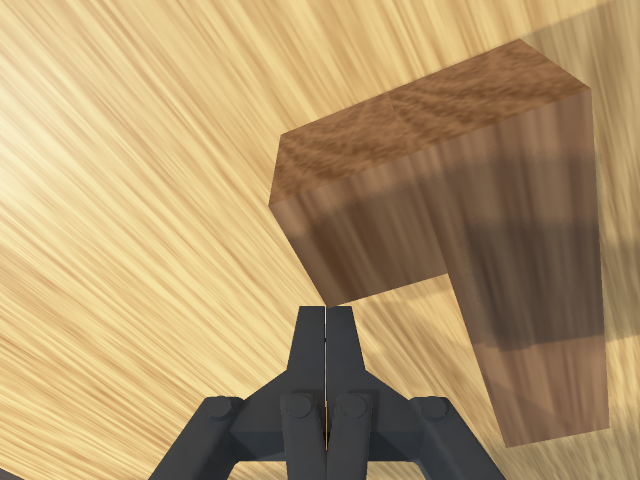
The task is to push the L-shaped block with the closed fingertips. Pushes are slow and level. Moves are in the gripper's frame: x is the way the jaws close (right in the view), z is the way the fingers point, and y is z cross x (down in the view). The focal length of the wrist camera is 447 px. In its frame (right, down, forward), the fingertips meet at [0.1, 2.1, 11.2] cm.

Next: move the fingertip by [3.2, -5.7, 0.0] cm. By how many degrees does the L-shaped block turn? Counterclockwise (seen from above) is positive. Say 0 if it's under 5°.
-49

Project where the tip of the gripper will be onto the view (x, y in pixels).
[510, 96]

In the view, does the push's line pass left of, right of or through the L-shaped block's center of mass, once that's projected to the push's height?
Left of it

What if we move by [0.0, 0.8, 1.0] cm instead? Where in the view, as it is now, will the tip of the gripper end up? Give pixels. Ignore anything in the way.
[325, 313]

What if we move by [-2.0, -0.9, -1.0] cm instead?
[235, 329]

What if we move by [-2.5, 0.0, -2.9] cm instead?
[202, 429]
